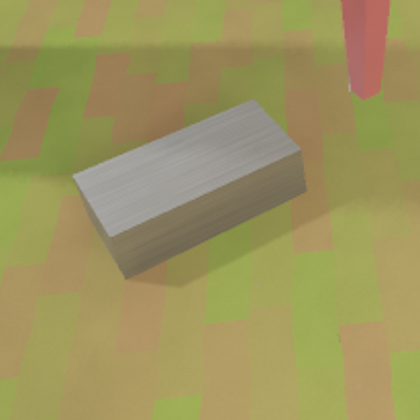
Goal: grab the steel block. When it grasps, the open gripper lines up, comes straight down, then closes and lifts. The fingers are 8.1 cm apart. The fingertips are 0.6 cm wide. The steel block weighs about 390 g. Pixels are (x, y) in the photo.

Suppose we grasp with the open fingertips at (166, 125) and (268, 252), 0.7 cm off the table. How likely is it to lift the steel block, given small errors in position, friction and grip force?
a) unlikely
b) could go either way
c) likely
c
